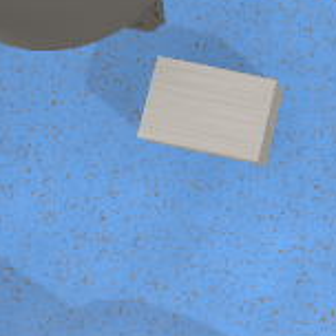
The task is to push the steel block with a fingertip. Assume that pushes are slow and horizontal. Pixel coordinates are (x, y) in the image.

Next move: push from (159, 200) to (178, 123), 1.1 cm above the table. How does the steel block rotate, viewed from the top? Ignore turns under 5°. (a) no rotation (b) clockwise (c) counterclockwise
b
